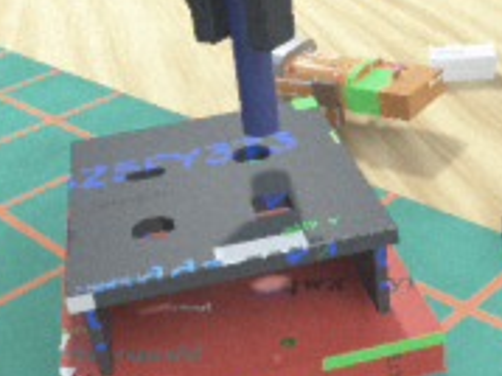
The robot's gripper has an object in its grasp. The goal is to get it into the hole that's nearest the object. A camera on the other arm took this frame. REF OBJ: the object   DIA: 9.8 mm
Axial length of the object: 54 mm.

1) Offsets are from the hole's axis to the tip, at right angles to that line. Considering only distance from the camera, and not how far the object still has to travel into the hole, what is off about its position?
It is too close to the camera
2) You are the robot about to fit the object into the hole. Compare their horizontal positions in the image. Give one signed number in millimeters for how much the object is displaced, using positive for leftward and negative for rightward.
-3.7 mm
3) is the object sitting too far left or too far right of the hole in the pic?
too far right
